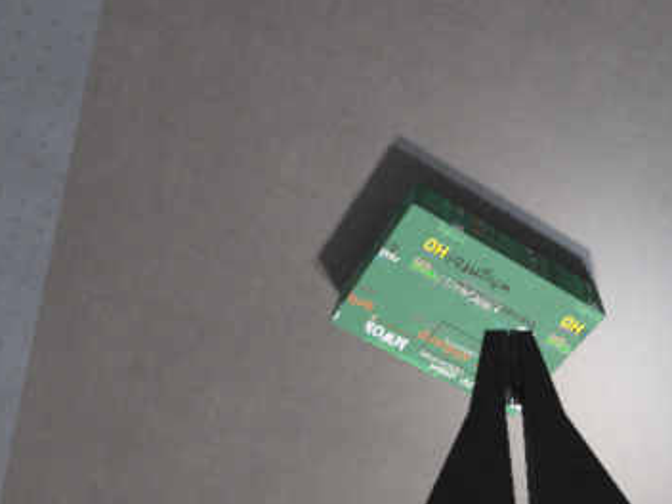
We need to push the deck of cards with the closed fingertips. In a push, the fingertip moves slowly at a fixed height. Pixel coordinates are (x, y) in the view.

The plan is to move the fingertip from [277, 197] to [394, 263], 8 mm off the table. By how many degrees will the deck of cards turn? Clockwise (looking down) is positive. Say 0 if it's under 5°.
0
